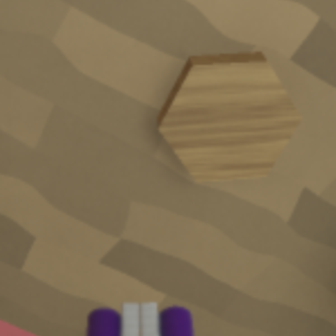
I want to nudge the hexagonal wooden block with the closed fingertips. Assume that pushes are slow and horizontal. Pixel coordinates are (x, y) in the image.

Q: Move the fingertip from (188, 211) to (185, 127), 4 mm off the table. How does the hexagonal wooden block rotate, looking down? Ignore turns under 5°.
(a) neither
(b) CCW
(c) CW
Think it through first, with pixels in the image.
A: In the image, it goes mostly up.
The center of mass is at (229, 117).
The push's line passes left of the center of mass.
Pushing up, left of the center of mass, turns it clockwise.
Answer: c
